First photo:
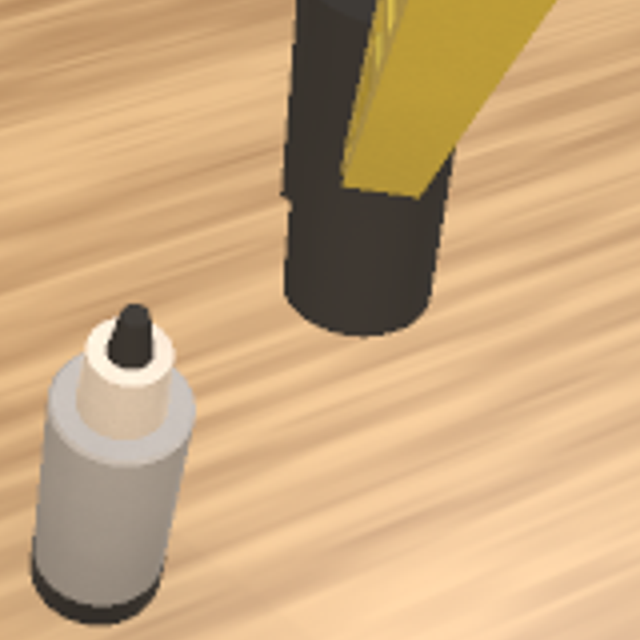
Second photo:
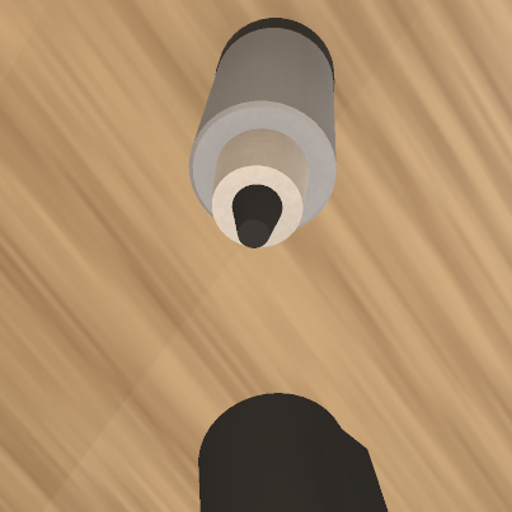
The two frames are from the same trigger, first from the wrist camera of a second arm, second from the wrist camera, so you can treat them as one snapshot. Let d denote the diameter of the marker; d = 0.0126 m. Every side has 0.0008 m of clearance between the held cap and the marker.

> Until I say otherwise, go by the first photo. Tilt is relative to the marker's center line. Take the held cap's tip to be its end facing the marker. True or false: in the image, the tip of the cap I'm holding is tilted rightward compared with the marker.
True
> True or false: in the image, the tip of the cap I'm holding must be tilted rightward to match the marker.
False
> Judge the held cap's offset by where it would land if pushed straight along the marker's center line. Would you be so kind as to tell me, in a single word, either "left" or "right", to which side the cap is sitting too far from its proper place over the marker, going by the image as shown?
right
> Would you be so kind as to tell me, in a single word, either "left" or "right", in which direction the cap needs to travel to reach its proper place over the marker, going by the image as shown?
left
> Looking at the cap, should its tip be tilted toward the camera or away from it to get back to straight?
away
